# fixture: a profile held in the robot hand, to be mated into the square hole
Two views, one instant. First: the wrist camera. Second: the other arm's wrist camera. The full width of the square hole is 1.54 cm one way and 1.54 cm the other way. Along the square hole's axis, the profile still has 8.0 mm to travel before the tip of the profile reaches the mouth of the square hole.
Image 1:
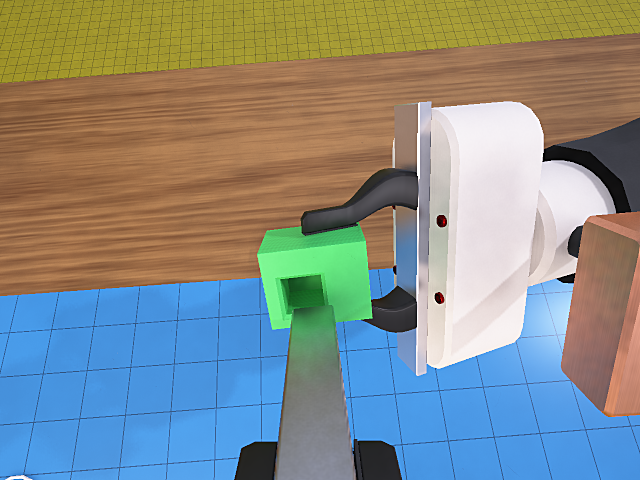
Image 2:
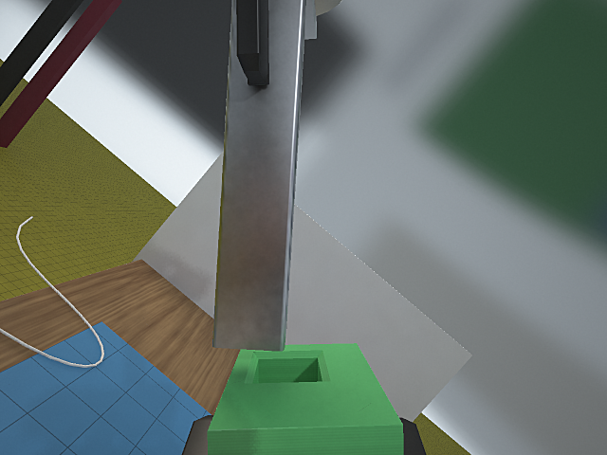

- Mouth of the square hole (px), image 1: [303, 296]
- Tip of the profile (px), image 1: [314, 325]
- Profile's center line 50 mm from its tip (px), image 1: [316, 433]
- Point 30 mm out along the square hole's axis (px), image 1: [299, 345]
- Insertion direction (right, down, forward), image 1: [-0.01, -0.34, 0.94]
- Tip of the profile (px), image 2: [252, 336]
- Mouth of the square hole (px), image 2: [287, 364]
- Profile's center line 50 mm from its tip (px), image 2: [265, 115]
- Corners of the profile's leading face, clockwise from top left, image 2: [226, 324], [286, 328], [284, 351], [211, 347]
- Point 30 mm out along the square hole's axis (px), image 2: [286, 239]
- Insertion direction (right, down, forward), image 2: [0.01, 1.00, 0.00]
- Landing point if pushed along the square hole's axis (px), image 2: [252, 372]
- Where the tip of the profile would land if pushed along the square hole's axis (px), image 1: [314, 313]
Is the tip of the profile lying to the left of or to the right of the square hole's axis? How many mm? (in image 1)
Right, 4.8 mm
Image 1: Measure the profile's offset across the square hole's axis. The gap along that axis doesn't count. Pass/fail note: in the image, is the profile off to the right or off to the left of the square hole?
Off to the right
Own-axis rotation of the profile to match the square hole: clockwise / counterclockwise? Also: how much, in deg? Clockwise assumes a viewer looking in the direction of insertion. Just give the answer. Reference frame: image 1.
Counterclockwise, 1 degree
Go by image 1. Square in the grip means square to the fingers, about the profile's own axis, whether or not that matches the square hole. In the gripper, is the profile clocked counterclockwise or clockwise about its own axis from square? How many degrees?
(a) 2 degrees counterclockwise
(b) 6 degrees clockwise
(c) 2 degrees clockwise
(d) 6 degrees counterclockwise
d
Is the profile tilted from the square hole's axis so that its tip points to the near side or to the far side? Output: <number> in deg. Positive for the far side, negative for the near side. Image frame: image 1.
4
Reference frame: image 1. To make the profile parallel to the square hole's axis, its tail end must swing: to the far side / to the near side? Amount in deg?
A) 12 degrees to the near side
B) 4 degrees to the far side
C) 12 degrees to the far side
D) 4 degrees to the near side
B
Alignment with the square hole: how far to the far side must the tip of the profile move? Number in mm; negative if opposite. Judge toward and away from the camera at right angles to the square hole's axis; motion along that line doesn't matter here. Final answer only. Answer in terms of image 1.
-7.2
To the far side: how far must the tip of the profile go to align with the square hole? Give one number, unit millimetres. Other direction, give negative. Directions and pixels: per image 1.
-7.2
